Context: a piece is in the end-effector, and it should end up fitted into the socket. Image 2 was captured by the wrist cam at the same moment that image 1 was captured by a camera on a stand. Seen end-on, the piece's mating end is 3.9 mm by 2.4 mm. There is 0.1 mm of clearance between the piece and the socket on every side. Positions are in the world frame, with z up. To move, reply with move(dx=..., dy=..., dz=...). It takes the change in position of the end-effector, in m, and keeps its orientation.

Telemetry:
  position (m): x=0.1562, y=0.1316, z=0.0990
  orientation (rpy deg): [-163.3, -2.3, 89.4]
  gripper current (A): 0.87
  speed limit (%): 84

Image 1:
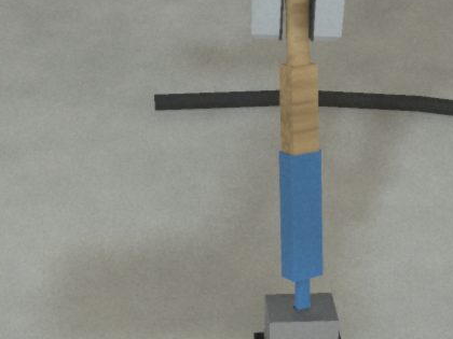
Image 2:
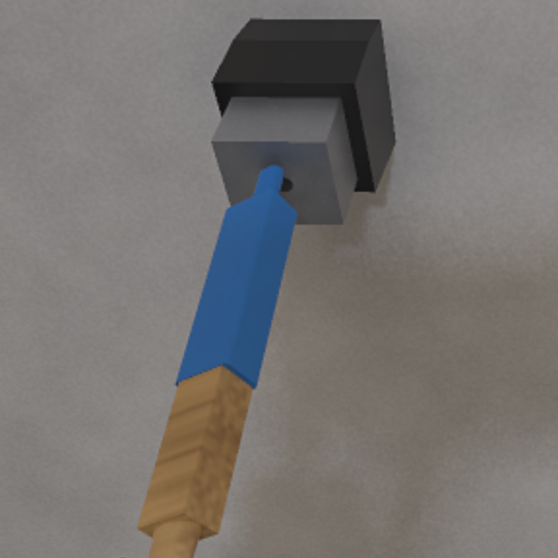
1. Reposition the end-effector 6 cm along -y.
move(dx=0.0000, dy=-0.0600, dz=0.0000)
